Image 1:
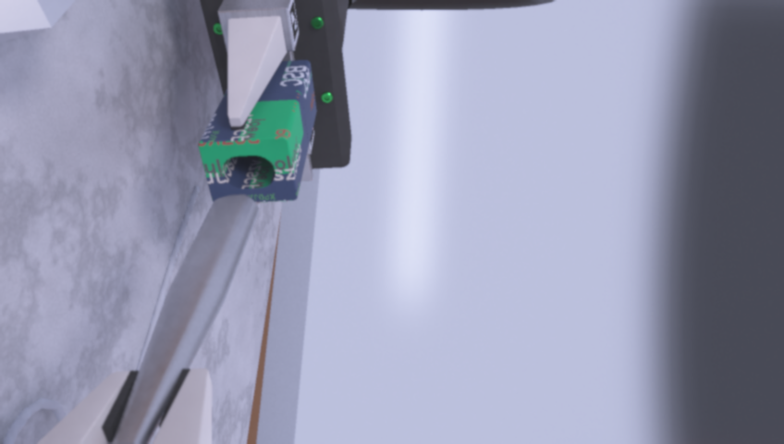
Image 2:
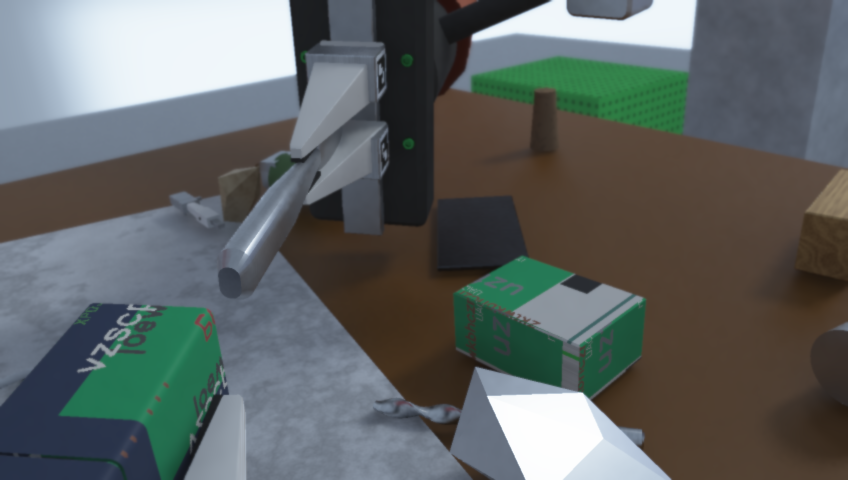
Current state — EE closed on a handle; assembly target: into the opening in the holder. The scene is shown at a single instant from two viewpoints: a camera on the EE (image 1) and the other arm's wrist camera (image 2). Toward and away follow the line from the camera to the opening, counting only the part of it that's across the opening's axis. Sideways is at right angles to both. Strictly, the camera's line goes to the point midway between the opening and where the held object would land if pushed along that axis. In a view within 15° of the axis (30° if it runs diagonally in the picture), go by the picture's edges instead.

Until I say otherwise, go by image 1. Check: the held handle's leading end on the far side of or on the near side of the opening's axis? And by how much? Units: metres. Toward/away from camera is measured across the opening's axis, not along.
near side, 0.0055 m
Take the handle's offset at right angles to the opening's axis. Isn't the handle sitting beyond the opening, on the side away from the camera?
No
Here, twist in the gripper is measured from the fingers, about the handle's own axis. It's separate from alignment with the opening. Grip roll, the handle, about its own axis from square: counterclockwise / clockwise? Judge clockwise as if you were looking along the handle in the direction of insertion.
counterclockwise
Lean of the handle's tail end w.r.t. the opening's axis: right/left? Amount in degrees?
left, 3 degrees
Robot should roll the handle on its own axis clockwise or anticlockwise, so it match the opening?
clockwise
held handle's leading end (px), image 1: [238, 202]
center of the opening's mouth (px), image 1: [248, 172]
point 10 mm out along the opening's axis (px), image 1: [243, 188]
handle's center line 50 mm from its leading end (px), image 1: [184, 323]
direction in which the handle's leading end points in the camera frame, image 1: [0.05, -0.56, 0.82]
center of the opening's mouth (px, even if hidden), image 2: [164, 365]
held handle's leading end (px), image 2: [229, 283]
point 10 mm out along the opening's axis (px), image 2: [184, 334]
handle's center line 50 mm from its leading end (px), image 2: [289, 195]
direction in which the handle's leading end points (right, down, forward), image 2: [-0.10, 0.45, -0.89]
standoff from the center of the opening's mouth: 0.0255 m
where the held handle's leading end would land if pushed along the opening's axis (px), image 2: [186, 356]
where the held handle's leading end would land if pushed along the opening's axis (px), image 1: [254, 158]
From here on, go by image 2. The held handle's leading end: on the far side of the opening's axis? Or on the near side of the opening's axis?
near side
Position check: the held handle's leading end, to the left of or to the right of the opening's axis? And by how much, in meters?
right, 0.0025 m
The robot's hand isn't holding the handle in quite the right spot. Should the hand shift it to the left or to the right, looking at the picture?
It should shift it to the left.
